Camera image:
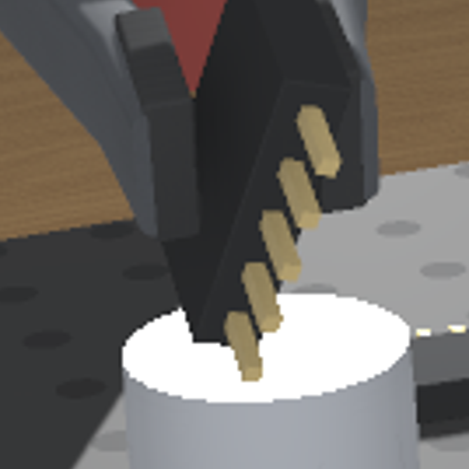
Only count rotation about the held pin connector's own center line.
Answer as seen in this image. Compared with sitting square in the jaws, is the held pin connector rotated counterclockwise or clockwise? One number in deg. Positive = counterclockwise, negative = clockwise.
-20
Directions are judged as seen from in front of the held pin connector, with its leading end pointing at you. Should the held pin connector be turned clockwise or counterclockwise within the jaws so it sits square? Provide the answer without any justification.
Counterclockwise
